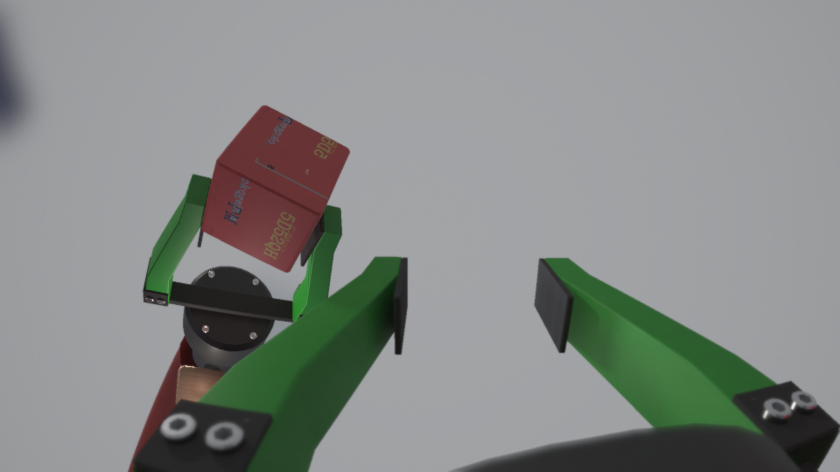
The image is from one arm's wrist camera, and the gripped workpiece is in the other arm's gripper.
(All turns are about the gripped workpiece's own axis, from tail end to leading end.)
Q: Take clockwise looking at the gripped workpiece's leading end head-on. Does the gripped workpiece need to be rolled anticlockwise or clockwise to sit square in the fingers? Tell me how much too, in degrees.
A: anticlockwise, 19°
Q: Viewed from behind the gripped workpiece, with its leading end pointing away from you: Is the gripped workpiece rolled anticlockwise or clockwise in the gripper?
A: anticlockwise
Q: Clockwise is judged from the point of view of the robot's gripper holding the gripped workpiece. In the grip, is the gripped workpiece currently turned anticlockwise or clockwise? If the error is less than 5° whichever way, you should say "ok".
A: anticlockwise
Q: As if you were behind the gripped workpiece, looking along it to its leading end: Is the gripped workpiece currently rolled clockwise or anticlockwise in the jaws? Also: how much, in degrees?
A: anticlockwise, 19°
